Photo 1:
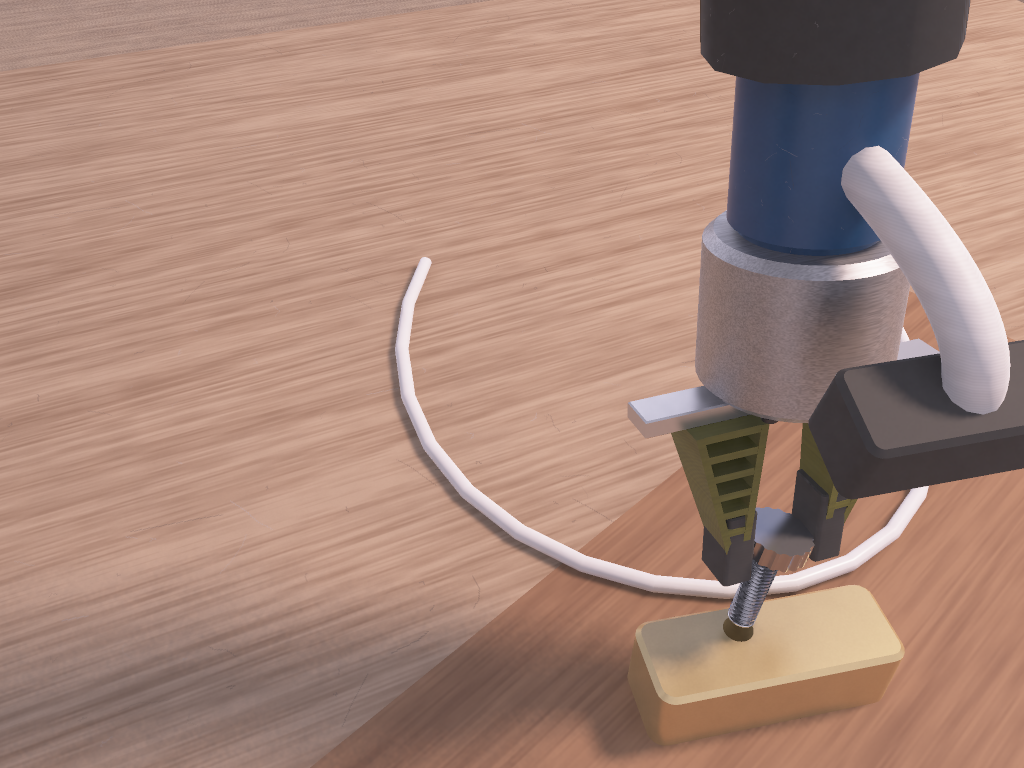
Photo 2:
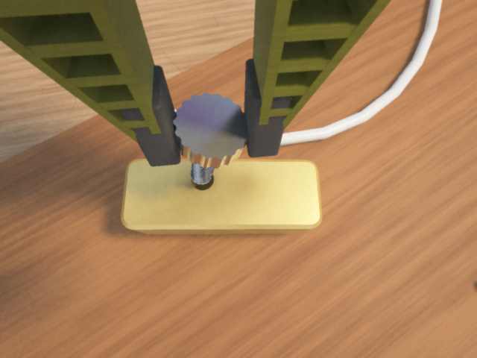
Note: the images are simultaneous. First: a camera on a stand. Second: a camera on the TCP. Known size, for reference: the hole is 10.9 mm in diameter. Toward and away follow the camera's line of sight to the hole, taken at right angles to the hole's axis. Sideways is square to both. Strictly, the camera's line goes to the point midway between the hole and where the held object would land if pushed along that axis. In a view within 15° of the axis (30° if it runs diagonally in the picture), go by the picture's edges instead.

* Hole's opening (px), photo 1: (738, 628)
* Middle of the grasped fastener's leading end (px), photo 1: (740, 617)
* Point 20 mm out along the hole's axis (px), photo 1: (748, 594)
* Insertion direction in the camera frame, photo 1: [-0.03, 0.75, 0.66]
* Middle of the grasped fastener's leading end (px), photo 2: (201, 174)
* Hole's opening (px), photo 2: (202, 179)
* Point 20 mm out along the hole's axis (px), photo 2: (197, 165)
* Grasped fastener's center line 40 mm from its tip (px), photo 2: (212, 126)
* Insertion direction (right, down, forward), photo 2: [-0.04, 0.27, 0.96]
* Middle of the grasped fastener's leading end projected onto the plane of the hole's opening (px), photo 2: (202, 178)
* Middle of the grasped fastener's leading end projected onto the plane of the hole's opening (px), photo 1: (737, 627)

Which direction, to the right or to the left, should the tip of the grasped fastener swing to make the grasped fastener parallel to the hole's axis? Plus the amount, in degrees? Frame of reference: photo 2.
Right, 12°

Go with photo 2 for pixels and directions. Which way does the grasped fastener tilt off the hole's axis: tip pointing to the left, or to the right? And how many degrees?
Left, 12°

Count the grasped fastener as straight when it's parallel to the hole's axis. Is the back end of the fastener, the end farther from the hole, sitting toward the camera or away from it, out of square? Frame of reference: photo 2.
Away from it

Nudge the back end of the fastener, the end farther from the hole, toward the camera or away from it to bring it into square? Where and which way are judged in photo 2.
Toward the camera

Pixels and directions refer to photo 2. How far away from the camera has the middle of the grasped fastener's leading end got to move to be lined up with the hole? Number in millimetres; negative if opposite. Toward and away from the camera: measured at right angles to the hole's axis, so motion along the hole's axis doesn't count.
0

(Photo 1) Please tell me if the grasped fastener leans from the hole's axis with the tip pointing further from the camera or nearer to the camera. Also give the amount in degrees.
Nearer, 11°

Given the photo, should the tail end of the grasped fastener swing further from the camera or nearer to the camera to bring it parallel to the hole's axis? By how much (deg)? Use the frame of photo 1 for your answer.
Nearer, 11°
